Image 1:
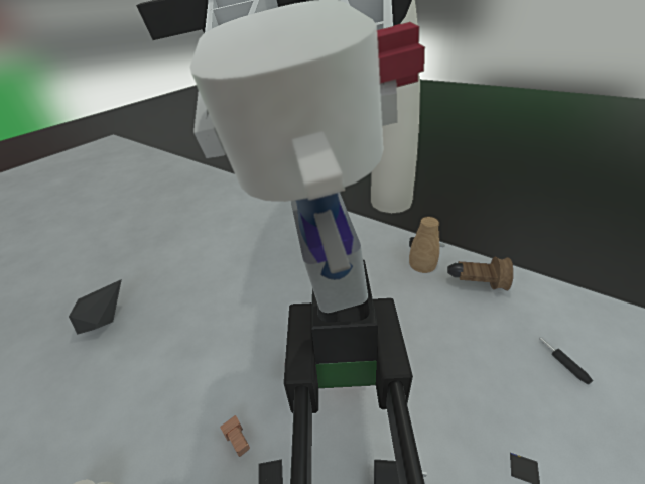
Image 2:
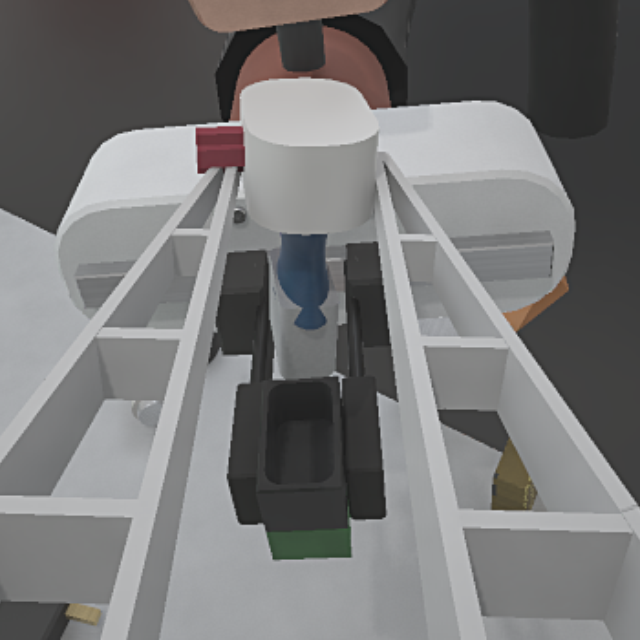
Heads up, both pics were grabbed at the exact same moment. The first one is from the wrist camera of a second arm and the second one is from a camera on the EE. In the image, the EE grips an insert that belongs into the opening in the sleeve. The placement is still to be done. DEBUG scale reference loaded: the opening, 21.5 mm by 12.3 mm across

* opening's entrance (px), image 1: (341, 289)
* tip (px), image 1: (335, 273)
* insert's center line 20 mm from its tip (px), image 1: (317, 200)
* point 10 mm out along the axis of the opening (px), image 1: (339, 258)
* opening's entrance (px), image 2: (299, 429)
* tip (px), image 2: (300, 345)
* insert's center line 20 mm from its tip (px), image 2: (303, 251)
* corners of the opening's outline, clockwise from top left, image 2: (268, 384), (332, 380), (335, 481), (263, 485)
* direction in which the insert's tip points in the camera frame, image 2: [-0.01, 0.88, 0.47]
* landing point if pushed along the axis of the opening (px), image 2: (307, 389)
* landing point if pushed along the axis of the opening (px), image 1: (337, 315)

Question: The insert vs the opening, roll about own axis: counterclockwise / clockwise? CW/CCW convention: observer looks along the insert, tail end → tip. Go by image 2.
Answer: counterclockwise

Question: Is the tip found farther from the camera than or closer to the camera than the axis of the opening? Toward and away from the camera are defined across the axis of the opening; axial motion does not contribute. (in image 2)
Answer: farther

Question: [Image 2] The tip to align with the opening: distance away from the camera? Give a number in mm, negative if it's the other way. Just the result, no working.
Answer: -8.7

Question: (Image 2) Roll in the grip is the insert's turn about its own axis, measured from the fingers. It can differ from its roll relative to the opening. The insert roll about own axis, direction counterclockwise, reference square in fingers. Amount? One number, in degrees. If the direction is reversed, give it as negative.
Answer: 9

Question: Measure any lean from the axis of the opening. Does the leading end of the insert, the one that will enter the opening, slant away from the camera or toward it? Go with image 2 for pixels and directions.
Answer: toward

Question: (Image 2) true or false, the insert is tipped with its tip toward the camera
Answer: true

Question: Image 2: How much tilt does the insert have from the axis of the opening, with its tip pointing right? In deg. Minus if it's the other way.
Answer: -8

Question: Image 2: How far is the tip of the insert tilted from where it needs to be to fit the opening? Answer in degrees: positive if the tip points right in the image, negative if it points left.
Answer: -8°

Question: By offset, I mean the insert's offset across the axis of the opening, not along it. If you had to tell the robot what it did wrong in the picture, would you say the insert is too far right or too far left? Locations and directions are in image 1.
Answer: I'd say it's too far left.

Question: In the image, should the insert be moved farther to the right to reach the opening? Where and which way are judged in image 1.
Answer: Yes
